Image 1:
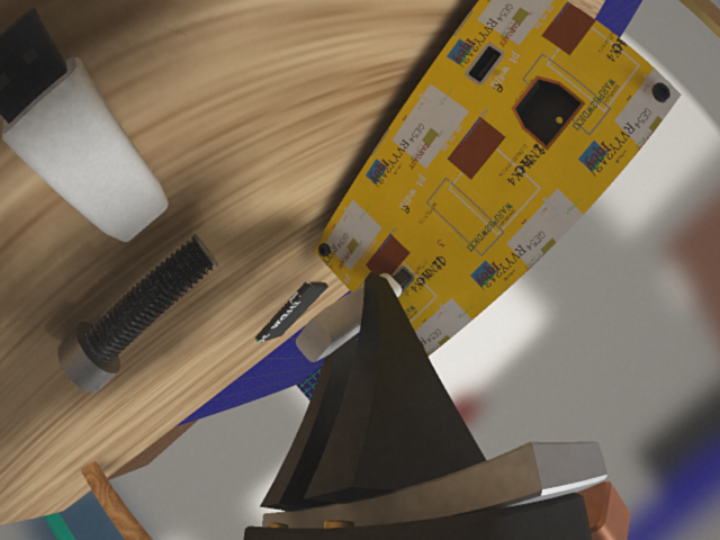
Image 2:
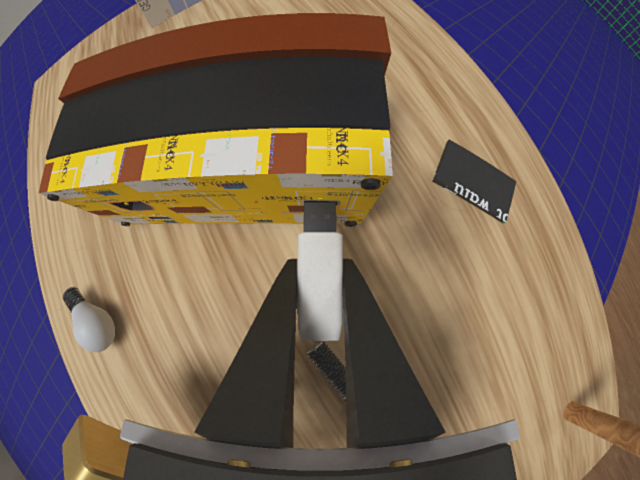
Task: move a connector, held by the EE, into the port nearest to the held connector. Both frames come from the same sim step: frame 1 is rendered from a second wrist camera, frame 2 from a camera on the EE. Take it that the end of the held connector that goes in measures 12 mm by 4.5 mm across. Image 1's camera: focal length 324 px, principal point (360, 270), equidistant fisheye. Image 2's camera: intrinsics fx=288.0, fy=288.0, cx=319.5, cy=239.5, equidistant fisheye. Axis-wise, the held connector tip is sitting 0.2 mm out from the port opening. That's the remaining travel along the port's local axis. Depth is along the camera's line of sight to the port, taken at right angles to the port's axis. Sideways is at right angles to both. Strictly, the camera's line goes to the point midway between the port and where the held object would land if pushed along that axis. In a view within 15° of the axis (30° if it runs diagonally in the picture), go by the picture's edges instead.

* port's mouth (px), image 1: (398, 283)
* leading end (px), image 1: (398, 283)
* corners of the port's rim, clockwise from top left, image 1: (402, 267), (412, 277), (393, 297), (384, 288)
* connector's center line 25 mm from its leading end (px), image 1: (363, 307)
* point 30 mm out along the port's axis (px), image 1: (355, 312)
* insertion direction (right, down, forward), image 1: [0.55, -0.28, 0.79]
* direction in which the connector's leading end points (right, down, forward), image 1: [0.55, -0.29, 0.78]
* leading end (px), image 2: (319, 203)
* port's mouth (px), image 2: (320, 202)
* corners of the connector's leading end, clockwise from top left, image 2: (303, 201), (336, 201), (335, 205), (304, 205)
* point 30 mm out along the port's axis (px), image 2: (319, 282)
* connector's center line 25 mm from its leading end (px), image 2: (319, 269)
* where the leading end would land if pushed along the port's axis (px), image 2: (320, 202)
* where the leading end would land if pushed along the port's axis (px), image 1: (398, 282)
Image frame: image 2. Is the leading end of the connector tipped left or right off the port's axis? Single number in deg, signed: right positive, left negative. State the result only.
-1
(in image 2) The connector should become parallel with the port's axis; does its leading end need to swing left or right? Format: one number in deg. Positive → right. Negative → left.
1
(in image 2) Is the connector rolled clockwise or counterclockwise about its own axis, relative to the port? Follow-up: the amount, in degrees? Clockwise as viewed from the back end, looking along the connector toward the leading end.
0°
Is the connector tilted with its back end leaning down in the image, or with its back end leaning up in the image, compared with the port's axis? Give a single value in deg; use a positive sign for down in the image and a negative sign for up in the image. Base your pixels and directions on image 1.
0
